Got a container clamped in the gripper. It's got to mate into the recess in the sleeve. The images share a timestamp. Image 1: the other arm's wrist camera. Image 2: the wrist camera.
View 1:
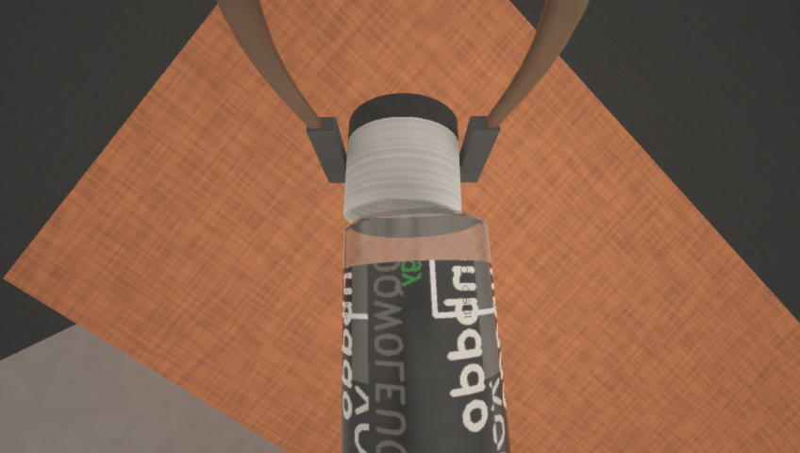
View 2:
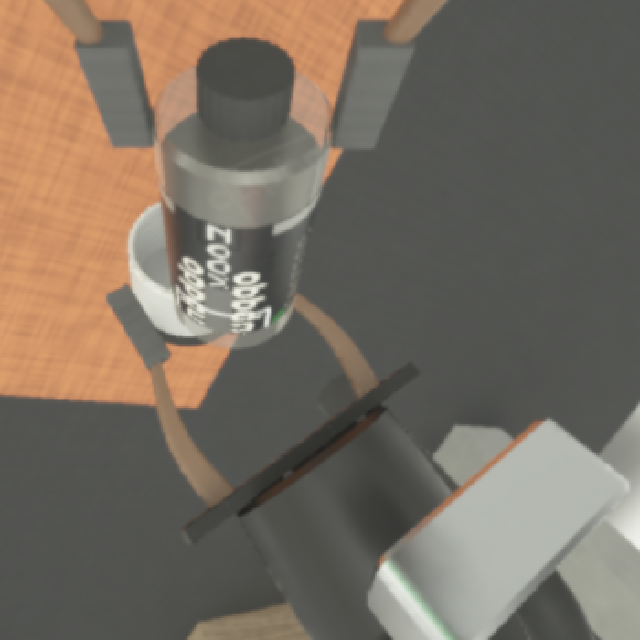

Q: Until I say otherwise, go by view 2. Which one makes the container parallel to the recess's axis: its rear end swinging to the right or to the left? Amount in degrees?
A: right, 3 degrees

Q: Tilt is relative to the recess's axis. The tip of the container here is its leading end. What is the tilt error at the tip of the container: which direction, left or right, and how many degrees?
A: Right, 3°

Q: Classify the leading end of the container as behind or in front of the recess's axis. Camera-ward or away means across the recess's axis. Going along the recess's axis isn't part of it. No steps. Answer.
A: in front

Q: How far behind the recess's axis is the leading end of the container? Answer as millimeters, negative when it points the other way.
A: -29.0
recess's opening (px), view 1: (402, 218)
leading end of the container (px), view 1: (414, 226)
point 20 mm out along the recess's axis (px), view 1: (401, 264)
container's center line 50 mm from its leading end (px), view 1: (422, 402)
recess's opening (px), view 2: (190, 243)
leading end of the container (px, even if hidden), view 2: (233, 294)
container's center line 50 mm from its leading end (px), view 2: (237, 208)
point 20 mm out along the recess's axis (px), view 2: (192, 213)
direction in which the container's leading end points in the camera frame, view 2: [-0.02, 0.58, 0.81]
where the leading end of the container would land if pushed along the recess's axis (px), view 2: (230, 310)
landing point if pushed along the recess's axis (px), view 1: (414, 189)
